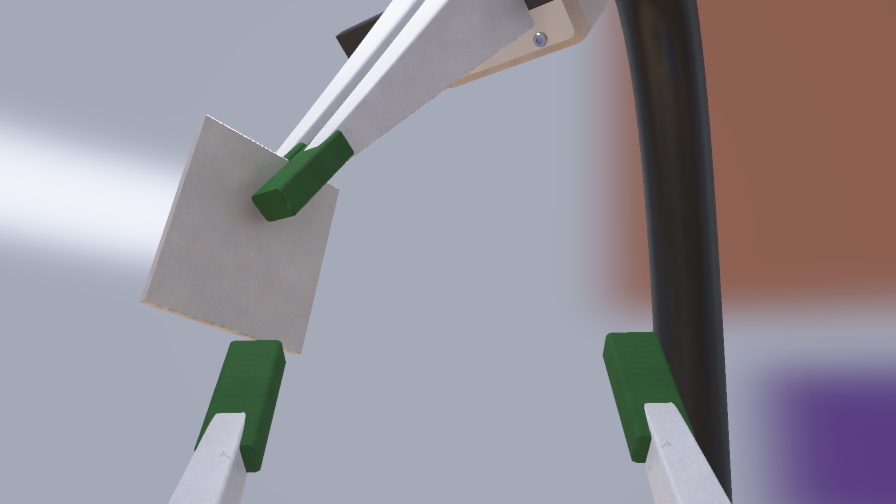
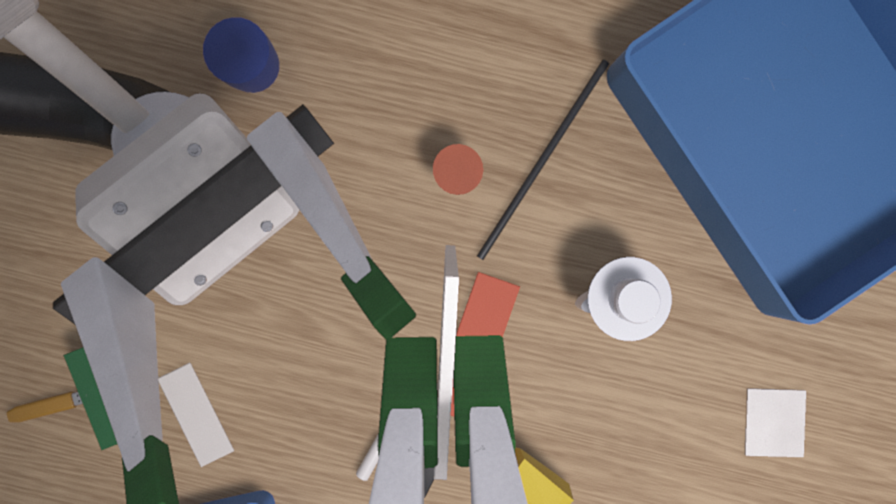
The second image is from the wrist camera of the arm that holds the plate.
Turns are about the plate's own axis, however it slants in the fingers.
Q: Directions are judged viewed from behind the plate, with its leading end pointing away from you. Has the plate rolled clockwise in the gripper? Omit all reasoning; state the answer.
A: Yes
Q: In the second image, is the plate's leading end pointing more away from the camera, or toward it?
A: Away
